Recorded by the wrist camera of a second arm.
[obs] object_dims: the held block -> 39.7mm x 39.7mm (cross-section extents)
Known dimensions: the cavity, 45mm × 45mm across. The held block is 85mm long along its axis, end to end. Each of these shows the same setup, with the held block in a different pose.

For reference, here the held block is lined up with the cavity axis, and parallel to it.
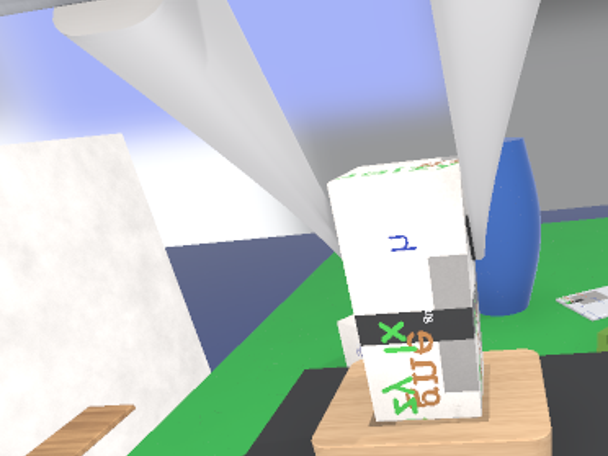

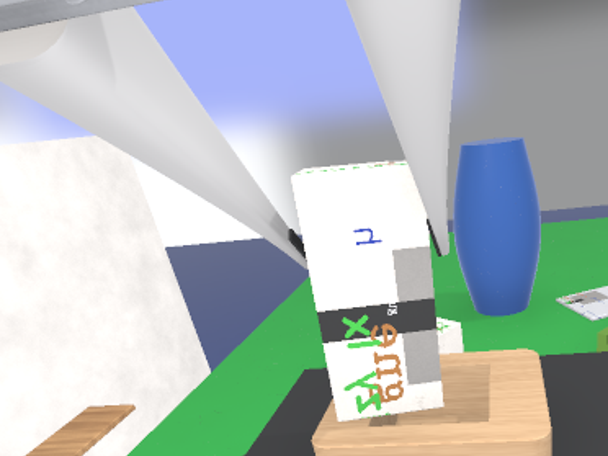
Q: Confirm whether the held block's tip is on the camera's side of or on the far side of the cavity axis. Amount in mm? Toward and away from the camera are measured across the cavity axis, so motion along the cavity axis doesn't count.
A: Far side, 4.5 mm
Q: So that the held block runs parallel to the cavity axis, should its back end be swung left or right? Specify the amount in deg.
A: Left, 2.4 degrees
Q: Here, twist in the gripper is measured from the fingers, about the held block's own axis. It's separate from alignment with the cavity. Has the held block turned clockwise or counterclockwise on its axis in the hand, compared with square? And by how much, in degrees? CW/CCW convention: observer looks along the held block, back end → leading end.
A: Counterclockwise, 14.4 degrees
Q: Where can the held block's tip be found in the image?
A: [388, 391]
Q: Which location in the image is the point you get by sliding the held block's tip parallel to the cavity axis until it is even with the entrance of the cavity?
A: [389, 394]

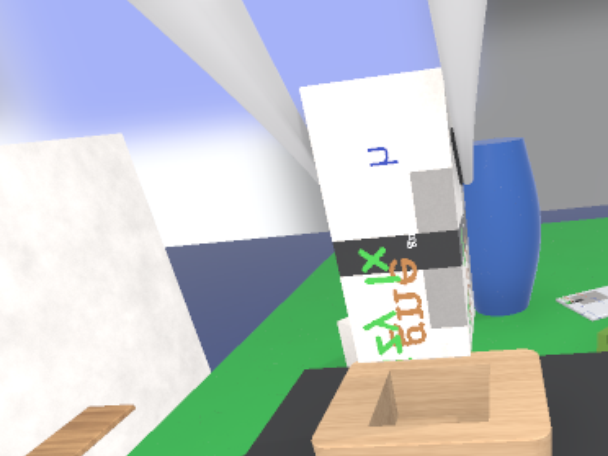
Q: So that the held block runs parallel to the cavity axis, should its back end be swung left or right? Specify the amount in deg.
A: Right, 0.2 degrees
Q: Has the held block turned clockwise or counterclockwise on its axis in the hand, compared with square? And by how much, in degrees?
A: 0.0 degrees
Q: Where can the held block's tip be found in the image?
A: [421, 336]
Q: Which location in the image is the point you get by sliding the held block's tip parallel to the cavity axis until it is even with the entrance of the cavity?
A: [429, 393]

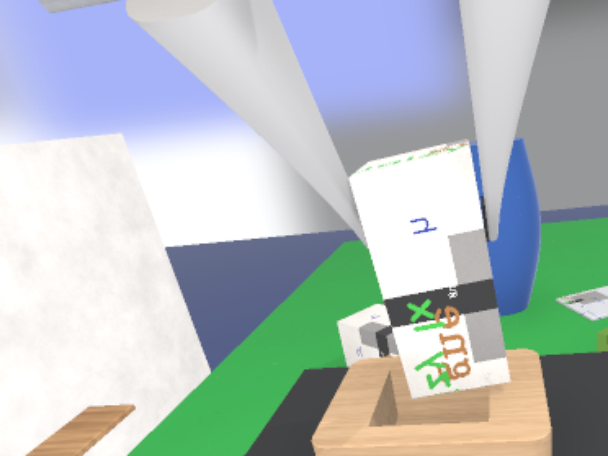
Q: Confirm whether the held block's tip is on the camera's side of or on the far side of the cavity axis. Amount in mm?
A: Far side, 15.0 mm
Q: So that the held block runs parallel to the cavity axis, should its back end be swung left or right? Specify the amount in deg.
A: Right, 5.9 degrees
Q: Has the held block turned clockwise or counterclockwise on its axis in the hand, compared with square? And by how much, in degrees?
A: Counterclockwise, 3.5 degrees
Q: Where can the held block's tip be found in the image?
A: [460, 367]
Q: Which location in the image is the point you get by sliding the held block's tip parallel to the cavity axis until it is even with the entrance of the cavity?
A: [461, 371]

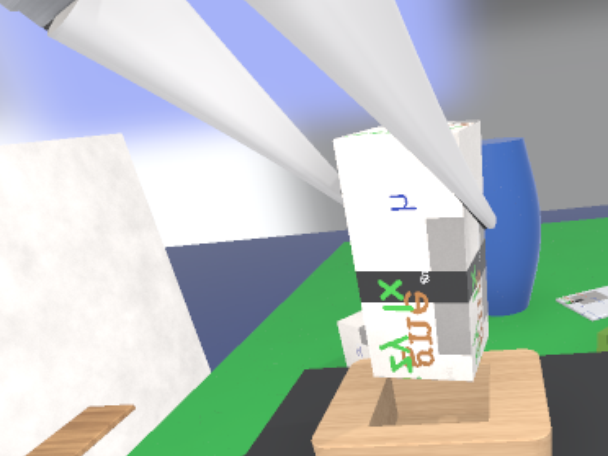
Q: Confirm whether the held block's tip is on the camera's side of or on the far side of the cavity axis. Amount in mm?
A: Far side, 12.1 mm
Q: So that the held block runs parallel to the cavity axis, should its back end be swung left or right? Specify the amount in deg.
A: Left, 1.6 degrees
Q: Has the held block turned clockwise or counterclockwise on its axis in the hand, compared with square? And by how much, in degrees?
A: Counterclockwise, 26.5 degrees
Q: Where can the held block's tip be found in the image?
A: [434, 355]
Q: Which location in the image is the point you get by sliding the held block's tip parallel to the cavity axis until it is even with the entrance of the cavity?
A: [437, 378]

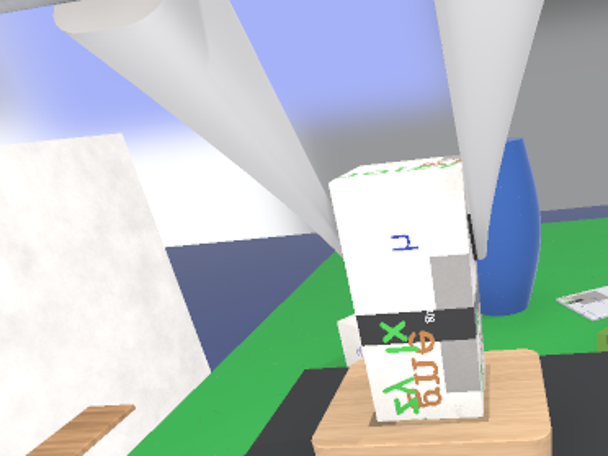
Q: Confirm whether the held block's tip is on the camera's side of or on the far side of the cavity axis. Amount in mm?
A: Camera's side, 0.5 mm
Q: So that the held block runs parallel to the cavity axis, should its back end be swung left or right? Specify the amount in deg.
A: Left, 0.1 degrees
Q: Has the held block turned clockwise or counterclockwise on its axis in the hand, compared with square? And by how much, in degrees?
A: 0.0 degrees
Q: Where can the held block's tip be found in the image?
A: [435, 392]
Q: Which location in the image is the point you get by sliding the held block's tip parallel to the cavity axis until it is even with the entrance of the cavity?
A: [435, 393]

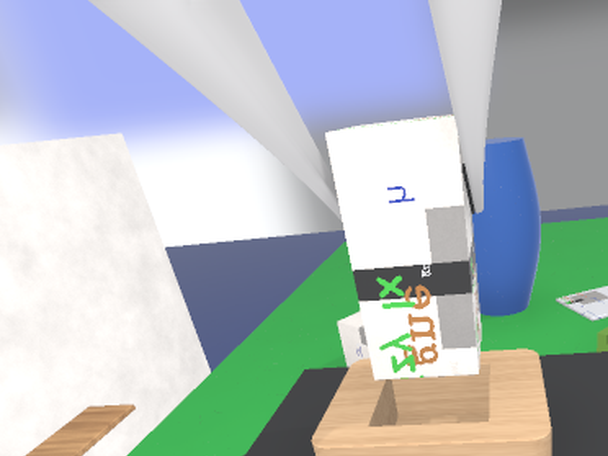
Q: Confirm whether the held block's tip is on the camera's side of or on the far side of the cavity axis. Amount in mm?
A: Far side, 8.6 mm
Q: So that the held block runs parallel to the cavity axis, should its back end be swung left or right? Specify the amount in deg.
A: 0.0 degrees
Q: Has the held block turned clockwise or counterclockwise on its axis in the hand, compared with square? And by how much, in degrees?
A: 0.0 degrees
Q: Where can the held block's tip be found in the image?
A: [431, 354]
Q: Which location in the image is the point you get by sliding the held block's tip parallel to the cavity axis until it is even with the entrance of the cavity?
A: [435, 382]
